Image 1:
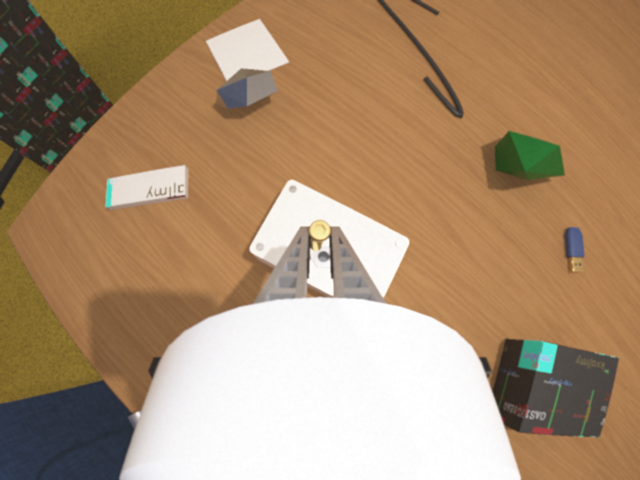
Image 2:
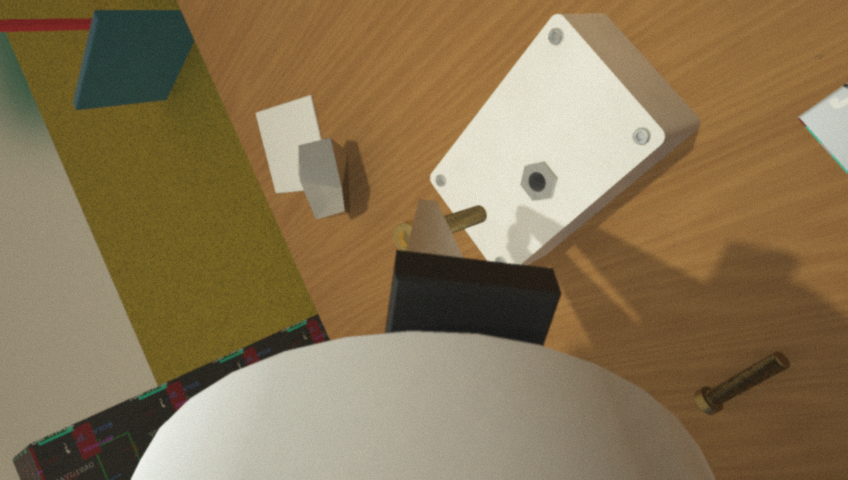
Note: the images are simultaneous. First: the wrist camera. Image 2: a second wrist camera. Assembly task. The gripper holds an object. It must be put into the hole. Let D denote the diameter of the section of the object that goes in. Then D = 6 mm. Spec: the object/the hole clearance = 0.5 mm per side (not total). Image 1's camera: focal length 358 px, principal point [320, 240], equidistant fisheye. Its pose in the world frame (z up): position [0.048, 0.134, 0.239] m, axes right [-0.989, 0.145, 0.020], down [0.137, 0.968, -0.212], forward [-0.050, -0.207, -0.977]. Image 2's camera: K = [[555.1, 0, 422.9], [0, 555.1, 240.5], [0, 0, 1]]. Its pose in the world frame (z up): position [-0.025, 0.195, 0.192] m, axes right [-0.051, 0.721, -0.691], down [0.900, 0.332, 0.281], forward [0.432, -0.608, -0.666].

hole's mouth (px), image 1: [323, 256]
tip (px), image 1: [315, 245]
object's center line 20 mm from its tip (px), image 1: [318, 237]
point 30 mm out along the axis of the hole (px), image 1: [325, 247]
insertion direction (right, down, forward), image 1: [-0.02, 0.21, 0.98]
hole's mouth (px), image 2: [536, 182]
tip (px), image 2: [480, 213]
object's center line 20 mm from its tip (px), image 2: [437, 228]
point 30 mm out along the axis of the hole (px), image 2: [483, 202]
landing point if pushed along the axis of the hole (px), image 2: [531, 193]
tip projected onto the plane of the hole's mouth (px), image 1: [315, 255]
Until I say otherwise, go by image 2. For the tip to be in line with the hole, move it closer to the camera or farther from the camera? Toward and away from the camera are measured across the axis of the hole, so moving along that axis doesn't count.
closer
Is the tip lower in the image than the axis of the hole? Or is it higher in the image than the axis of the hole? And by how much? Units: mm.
3 mm lower
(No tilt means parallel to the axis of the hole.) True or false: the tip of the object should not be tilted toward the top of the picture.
False
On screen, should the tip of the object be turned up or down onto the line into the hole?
up
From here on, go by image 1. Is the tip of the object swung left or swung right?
It's swung left.
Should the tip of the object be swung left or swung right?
It should be swung right.
